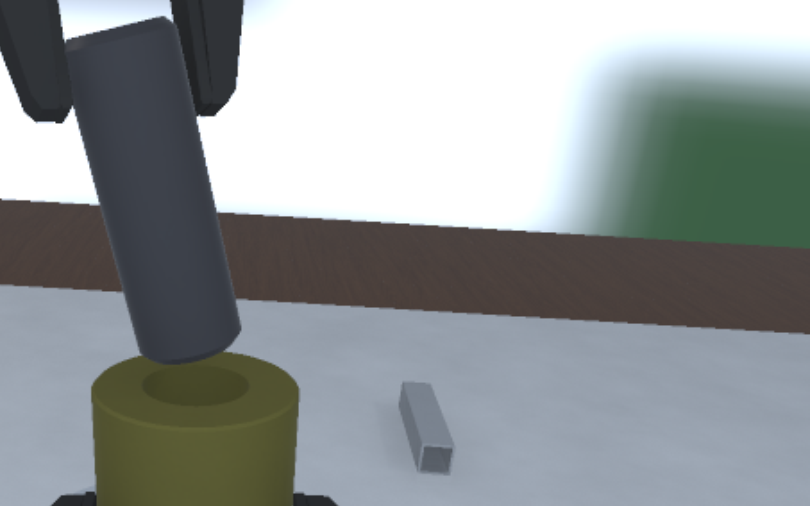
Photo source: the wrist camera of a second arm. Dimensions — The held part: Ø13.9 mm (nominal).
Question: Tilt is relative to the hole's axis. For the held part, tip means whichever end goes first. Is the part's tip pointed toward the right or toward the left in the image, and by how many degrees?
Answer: Toward the right, 13°
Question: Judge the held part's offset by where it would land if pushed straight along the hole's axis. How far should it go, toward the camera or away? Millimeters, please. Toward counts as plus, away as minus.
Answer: +2.2 mm
